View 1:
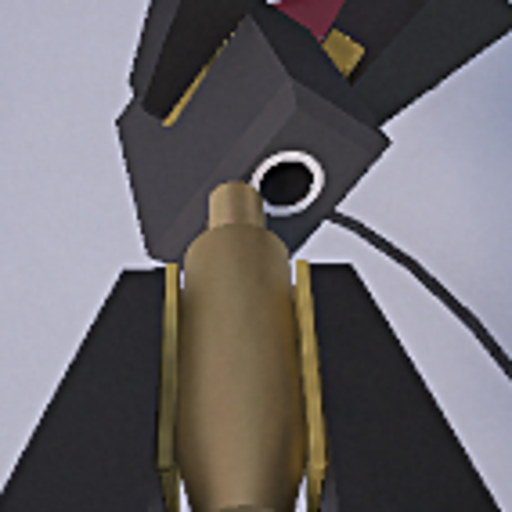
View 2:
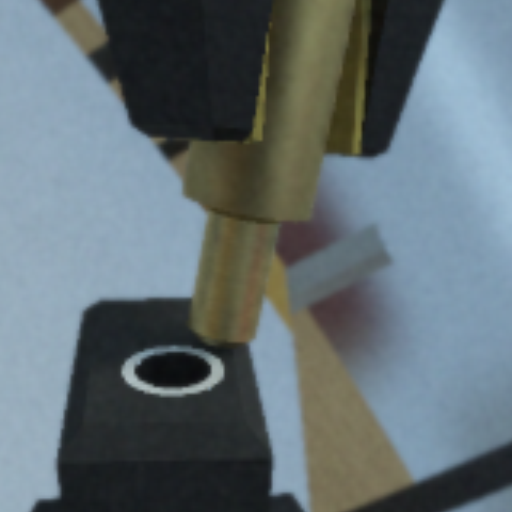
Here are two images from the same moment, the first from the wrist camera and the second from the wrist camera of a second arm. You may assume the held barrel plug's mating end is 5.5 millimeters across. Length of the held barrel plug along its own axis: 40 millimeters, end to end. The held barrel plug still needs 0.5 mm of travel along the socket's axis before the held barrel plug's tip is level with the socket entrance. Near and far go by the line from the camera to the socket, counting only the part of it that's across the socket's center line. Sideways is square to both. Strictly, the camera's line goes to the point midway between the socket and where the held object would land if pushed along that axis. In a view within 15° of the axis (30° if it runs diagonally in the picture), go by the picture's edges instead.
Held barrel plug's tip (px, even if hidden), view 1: [235, 200]
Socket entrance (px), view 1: [286, 183]
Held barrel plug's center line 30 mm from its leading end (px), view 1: [241, 421]
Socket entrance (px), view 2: [173, 369]
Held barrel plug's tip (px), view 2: [220, 339]
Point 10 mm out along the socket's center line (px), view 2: [171, 244]
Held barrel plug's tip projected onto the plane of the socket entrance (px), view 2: [219, 345]
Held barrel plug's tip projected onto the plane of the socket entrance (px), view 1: [234, 197]

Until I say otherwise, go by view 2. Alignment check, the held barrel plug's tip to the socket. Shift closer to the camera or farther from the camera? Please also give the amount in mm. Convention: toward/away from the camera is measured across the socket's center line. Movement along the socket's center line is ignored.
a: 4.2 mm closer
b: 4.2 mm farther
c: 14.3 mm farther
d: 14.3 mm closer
a

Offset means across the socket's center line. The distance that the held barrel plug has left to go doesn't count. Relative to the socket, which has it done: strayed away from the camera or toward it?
away

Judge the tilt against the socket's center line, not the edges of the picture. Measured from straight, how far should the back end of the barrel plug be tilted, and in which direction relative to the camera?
7°, toward the camera

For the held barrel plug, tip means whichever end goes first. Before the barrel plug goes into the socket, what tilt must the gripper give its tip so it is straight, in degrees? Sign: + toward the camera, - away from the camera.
-7°

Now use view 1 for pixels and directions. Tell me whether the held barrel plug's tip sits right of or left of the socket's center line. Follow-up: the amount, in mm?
Left, 5.4 mm

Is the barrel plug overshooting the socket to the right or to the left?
left

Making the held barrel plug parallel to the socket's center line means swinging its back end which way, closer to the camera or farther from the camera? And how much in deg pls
Farther, 5 degrees

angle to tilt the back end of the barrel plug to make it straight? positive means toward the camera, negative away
-5°
